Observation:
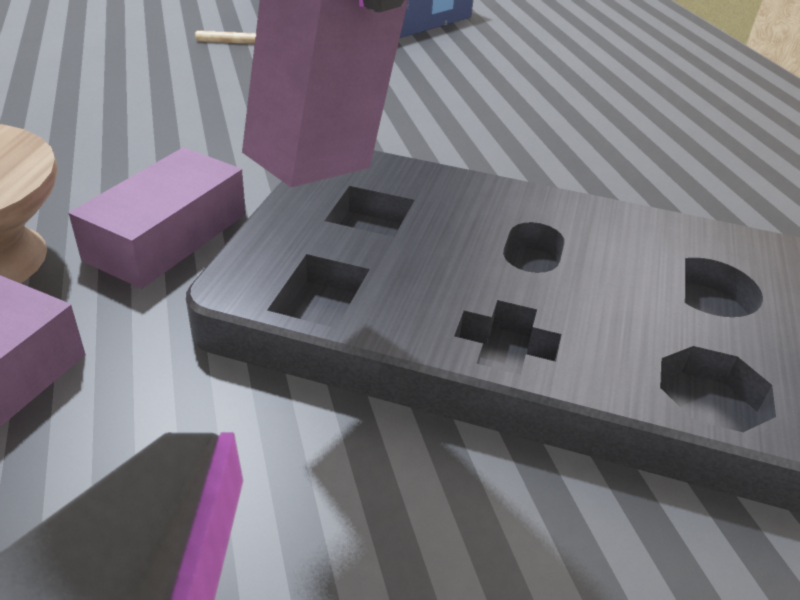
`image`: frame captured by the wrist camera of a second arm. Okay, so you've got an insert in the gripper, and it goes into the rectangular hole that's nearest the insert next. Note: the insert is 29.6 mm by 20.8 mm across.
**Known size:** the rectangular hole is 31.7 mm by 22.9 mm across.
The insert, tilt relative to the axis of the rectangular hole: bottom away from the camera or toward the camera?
toward
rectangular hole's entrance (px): (320, 288)
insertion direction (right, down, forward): [-0.06, 0.77, 0.64]

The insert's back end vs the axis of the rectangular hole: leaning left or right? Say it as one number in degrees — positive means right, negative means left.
10

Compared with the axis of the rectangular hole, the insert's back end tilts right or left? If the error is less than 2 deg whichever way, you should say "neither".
right
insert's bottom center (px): (307, 160)
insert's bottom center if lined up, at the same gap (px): (319, 158)
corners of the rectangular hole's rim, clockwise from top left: (306, 253), (370, 269), (336, 328), (266, 310)

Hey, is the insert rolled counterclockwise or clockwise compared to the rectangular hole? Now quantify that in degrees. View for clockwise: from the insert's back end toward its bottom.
clockwise, 27 deg
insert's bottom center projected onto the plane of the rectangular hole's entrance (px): (310, 291)
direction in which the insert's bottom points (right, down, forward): [-0.23, 0.80, 0.56]

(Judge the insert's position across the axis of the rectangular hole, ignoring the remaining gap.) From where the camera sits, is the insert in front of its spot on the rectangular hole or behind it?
in front

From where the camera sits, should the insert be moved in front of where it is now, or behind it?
behind
